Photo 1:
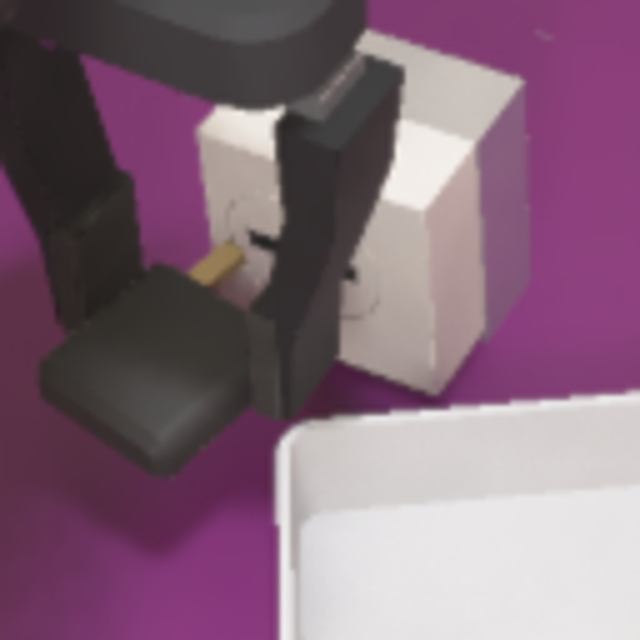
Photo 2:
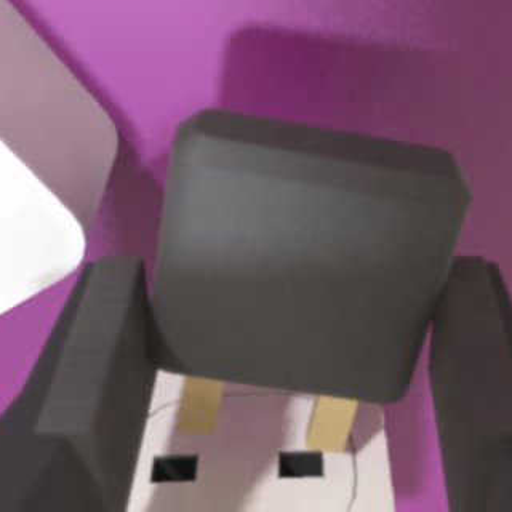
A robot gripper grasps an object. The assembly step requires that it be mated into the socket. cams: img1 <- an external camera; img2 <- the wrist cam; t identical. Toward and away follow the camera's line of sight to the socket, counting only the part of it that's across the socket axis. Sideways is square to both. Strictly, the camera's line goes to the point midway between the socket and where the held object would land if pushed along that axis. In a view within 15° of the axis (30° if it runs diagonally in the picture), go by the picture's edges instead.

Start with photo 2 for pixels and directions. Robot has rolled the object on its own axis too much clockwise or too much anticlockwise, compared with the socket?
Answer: clockwise
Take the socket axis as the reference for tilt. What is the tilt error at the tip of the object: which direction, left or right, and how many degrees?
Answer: Left, 12°
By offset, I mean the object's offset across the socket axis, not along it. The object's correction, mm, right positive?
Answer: -4.1 mm
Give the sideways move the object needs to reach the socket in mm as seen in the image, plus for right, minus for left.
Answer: -4.1 mm
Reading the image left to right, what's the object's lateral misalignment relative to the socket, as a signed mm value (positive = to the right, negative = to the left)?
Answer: +4.1 mm
